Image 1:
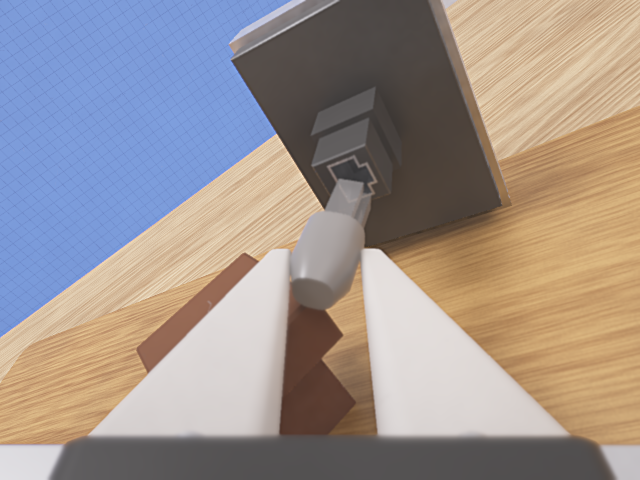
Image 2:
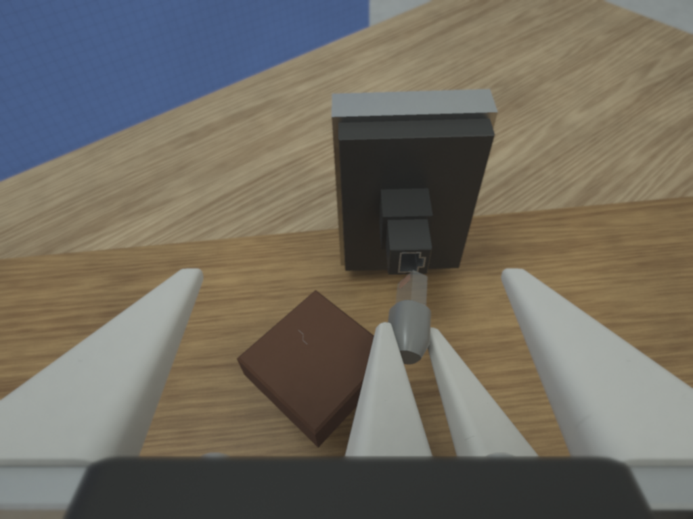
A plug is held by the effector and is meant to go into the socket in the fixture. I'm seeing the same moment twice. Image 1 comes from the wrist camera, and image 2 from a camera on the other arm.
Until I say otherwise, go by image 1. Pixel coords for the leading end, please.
(350, 197)

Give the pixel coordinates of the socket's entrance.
(351, 180)

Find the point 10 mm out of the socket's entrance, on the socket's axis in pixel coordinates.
(347, 200)

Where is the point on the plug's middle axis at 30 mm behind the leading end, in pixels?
(318, 278)

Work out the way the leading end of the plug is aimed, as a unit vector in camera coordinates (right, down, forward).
[0.29, -0.66, 0.69]

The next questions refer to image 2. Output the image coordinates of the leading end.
(412, 279)

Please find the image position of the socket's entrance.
(409, 262)

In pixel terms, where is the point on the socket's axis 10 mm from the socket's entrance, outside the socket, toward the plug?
(411, 282)

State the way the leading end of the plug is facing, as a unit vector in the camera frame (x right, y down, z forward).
[0.15, -0.77, 0.62]

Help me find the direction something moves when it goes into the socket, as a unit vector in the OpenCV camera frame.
[-0.01, -0.79, 0.61]

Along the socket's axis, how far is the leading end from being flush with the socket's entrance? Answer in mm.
8 mm

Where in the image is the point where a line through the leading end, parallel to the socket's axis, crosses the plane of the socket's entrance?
(410, 263)

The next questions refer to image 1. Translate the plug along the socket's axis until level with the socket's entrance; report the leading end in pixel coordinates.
(353, 181)

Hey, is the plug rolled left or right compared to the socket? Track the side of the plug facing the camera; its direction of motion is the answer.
right

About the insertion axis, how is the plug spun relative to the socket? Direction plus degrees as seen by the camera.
CW 28.2°

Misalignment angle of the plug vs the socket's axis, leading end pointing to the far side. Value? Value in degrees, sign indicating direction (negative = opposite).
-4.3

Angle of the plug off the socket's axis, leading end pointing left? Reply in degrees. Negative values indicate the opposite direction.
-7.9

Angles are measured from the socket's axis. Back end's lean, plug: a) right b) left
b

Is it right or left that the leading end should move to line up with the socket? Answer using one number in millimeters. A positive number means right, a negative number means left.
-1

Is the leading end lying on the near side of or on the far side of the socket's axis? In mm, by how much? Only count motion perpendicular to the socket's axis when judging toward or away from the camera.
0 mm
